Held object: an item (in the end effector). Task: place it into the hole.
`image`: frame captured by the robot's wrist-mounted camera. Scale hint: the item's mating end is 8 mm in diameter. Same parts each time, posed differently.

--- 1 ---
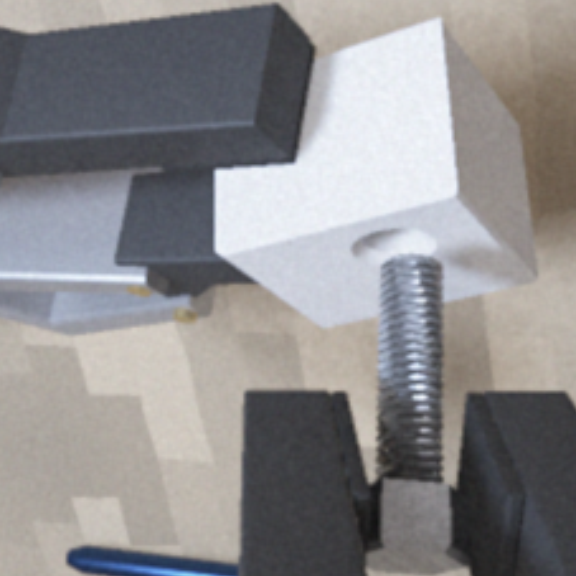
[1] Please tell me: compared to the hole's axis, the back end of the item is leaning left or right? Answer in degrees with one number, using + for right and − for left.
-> -5

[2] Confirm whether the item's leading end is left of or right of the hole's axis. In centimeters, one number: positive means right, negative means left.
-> 0.2

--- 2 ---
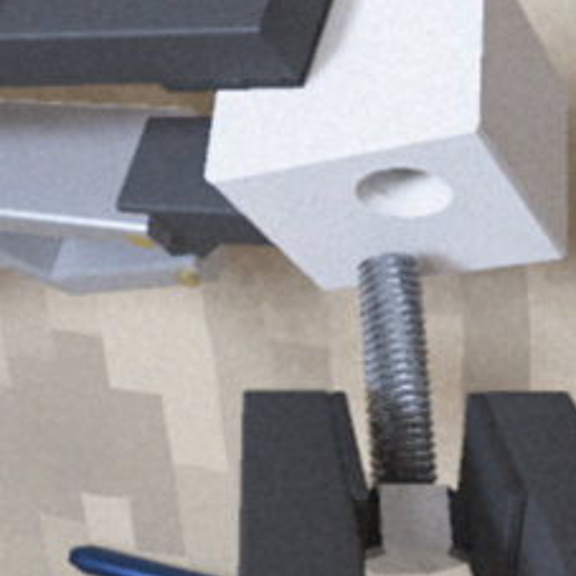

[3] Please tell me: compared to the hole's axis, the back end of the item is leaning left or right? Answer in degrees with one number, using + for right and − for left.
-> 7

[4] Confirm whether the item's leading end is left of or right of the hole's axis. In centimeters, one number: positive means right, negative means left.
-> -0.1

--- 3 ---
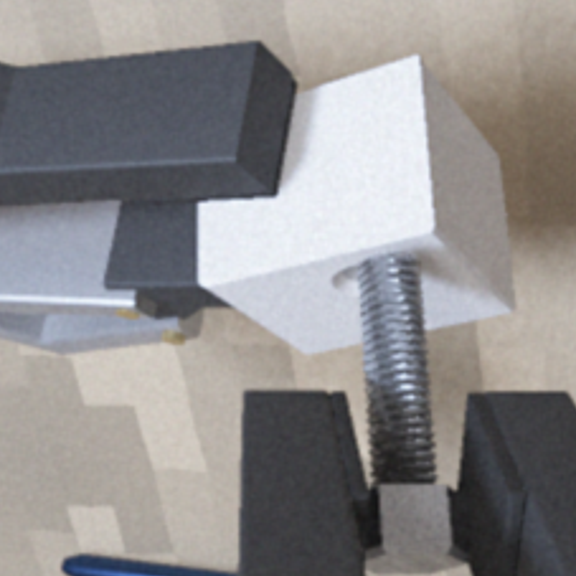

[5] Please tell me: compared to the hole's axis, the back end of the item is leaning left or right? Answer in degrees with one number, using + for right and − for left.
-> 0

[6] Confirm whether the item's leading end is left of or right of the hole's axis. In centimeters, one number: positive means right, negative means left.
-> 0.2

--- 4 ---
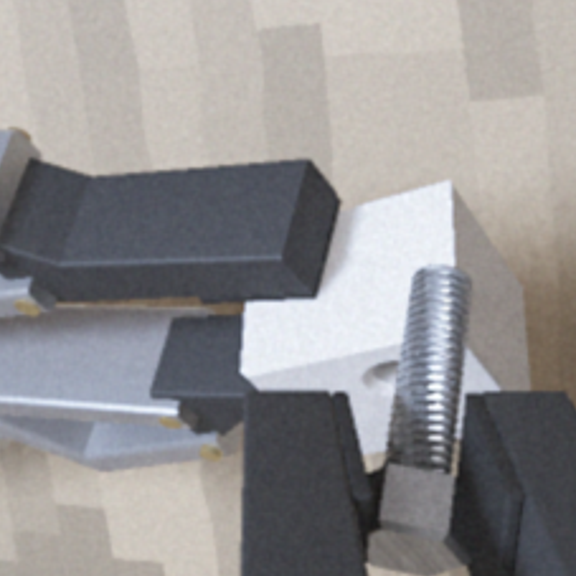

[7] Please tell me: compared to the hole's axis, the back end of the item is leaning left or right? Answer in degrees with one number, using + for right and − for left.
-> -8

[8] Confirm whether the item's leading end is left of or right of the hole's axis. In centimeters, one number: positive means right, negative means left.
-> 0.6

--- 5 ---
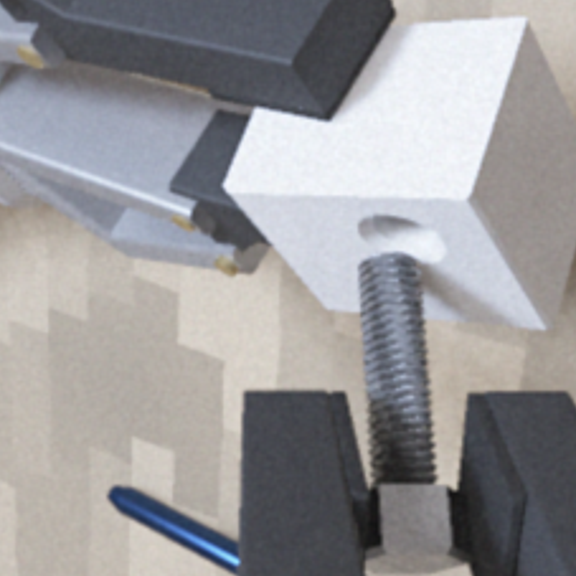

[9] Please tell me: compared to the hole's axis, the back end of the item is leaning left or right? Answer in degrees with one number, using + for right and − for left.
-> 21

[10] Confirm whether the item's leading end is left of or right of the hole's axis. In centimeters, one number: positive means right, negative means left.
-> 0.0
